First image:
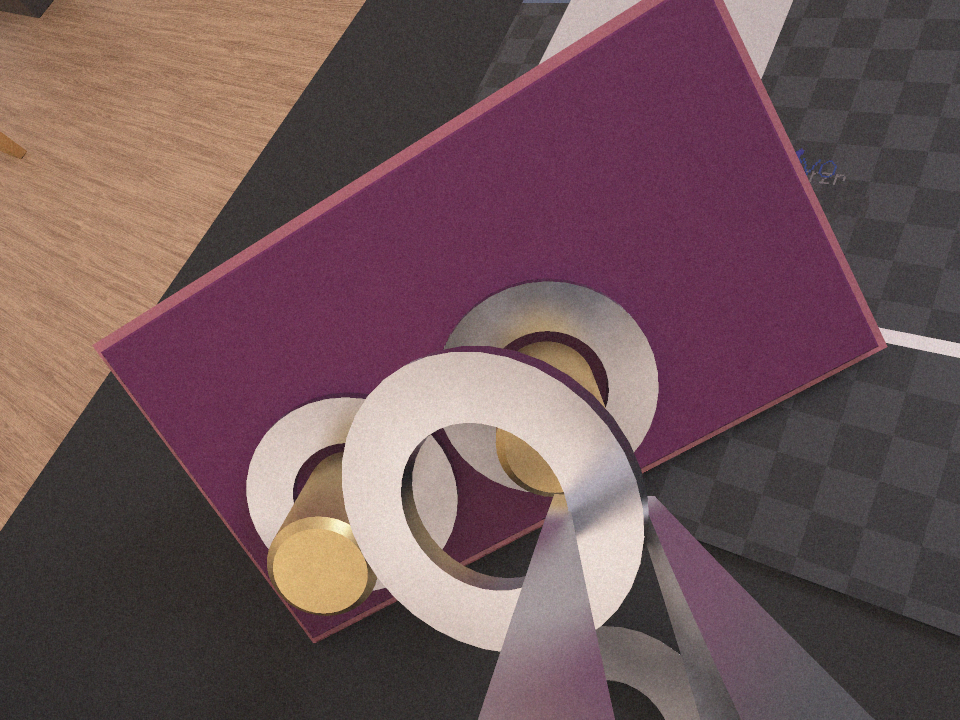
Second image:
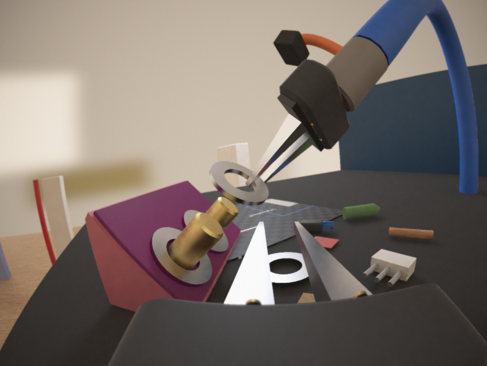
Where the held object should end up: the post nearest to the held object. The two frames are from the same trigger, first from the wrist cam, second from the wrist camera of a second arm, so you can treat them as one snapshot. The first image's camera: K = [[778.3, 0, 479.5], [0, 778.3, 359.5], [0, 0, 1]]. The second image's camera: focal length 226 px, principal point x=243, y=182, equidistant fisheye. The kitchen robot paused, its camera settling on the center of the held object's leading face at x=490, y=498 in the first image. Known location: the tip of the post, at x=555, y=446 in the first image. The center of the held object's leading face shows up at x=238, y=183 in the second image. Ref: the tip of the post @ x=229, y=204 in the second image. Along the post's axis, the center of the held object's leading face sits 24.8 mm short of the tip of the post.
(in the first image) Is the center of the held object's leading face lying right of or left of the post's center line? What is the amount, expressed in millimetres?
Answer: left, 13.5 mm
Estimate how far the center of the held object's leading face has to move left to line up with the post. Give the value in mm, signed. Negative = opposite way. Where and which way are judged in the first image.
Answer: -13.5
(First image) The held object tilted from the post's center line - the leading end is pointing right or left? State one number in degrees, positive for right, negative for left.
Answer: 20.4
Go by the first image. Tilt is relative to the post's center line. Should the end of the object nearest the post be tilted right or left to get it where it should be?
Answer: left
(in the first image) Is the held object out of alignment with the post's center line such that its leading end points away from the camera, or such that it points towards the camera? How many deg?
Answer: away, 1.6°
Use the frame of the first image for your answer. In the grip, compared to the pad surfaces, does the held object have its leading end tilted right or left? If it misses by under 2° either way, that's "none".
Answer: right
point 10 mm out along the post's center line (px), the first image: x=558, y=465
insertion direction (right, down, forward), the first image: [0.03, -0.27, 0.96]
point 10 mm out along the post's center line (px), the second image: x=235, y=197
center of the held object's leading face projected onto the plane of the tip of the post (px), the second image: x=221, y=202
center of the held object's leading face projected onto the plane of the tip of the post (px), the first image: x=492, y=447
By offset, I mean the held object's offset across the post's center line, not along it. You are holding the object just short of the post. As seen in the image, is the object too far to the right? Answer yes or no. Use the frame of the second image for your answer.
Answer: No
